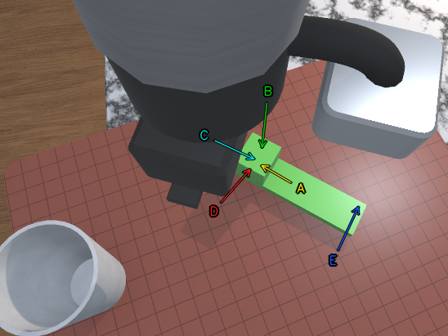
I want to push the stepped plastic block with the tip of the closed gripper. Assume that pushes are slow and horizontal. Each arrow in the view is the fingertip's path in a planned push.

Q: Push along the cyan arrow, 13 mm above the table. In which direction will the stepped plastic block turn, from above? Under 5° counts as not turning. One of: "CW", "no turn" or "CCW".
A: no turn
